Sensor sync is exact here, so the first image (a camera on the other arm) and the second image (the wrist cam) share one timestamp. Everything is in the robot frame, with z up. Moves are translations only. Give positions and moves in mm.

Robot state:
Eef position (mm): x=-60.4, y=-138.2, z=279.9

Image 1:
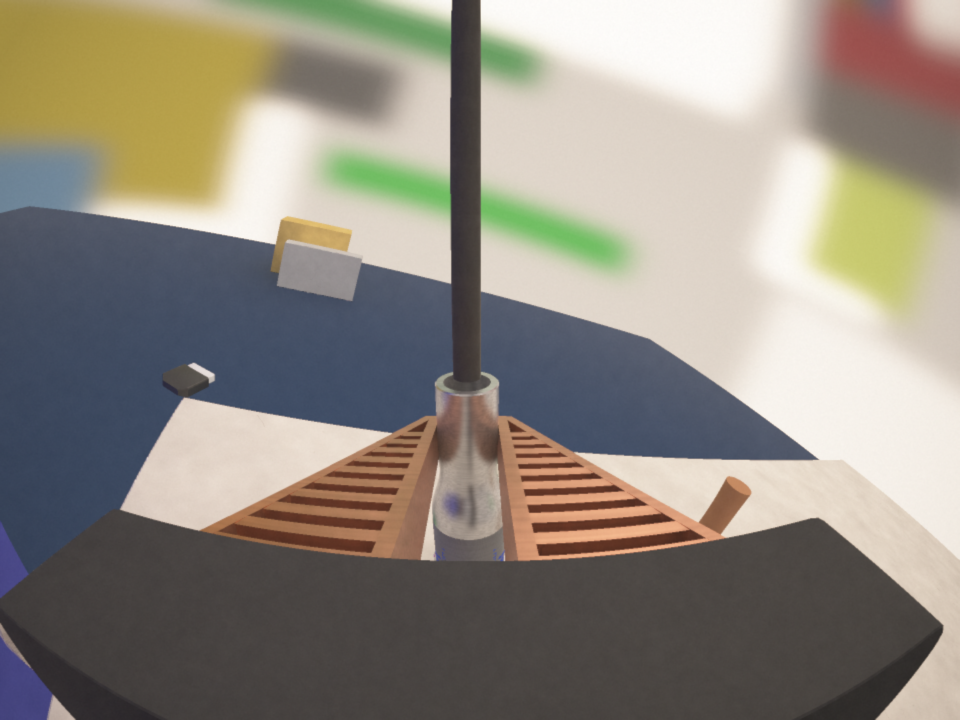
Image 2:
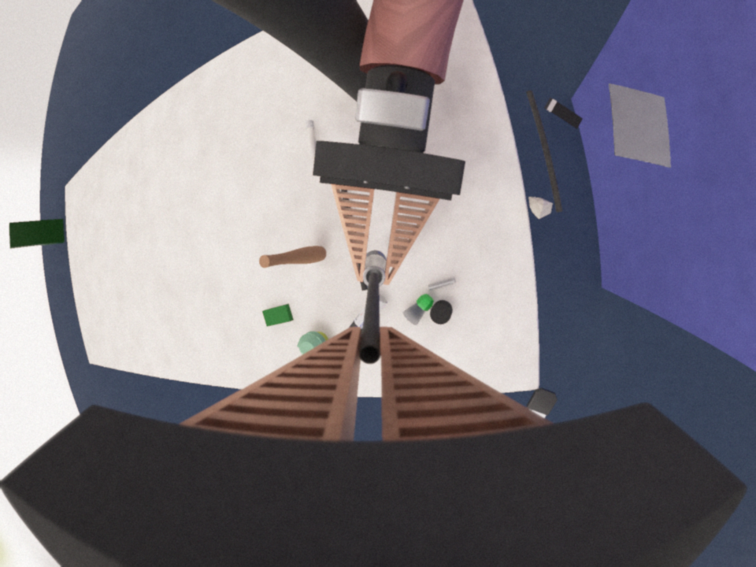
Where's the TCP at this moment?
x=-60.4, y=-138.2, z=279.9

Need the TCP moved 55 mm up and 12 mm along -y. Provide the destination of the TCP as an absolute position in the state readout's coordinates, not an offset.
x=-60.4, y=-150.2, z=334.9
